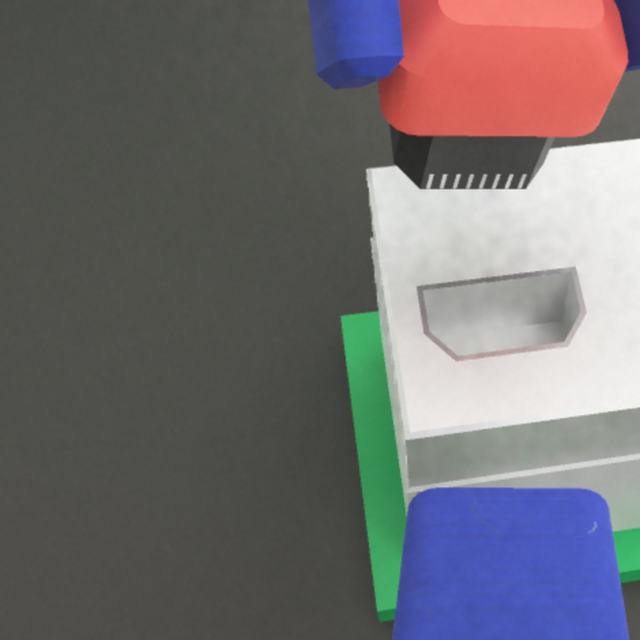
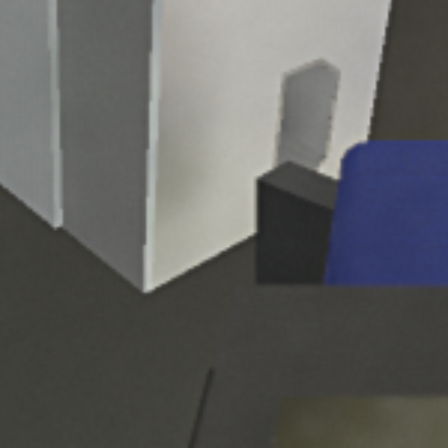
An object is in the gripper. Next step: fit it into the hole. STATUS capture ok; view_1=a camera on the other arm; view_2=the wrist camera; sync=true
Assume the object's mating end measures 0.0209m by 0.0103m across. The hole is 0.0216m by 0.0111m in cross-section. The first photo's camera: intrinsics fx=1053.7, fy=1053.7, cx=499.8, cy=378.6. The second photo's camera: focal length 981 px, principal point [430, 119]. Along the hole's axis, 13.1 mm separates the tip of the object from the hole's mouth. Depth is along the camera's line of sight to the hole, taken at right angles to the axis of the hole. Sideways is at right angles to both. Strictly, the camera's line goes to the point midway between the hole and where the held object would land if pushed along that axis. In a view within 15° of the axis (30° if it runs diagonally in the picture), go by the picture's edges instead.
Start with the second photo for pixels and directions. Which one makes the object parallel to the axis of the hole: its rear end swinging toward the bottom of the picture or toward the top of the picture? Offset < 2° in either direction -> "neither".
Down
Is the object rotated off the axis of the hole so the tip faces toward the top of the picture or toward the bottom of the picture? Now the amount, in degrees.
Down, 9°
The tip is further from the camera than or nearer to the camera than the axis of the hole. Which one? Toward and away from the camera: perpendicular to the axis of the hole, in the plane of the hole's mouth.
Nearer
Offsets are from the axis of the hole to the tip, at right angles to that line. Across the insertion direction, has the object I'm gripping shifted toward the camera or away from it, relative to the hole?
It has shifted toward the camera.
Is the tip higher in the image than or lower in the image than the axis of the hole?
Lower
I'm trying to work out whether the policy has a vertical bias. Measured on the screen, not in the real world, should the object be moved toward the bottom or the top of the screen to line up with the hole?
Top
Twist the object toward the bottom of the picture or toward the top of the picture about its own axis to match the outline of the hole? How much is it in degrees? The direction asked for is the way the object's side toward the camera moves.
Down, 2°
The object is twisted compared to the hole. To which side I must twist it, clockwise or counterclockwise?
Counterclockwise
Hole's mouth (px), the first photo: [504, 314]
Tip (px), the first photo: [468, 157]
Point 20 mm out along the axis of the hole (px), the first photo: [512, 235]
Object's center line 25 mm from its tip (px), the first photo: [506, 35]
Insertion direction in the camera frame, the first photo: [-0.05, 0.43, 0.90]
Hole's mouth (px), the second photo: [305, 128]
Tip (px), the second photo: [280, 233]
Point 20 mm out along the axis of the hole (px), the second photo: [408, 191]
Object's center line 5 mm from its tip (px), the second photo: [310, 246]
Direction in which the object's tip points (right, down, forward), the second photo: [-0.84, -0.29, 0.46]
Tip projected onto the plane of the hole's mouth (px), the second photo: [213, 186]
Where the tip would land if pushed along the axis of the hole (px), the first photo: [466, 213]
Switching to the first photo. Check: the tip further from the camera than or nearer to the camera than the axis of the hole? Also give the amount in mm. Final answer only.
Further, 16.7 mm
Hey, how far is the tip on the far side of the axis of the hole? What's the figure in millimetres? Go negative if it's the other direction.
16.7
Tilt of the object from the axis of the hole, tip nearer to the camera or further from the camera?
Further
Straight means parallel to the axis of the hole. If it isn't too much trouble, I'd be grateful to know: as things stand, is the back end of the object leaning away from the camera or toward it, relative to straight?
Toward
